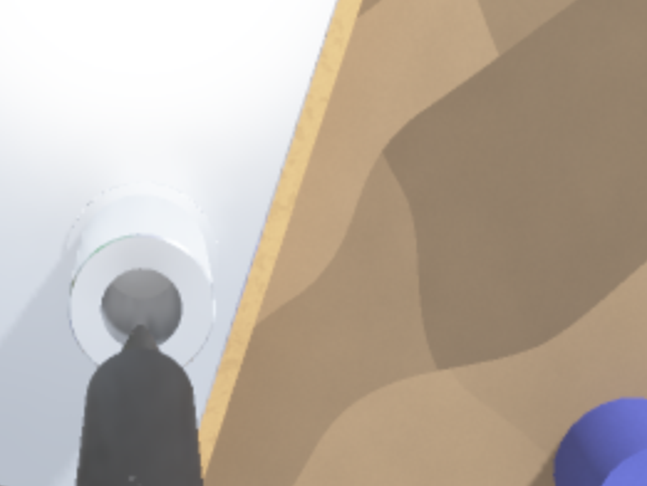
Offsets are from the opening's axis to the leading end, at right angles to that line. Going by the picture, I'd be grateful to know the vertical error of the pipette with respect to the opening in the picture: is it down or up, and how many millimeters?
Down, 0.9 mm
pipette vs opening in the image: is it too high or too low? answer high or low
low
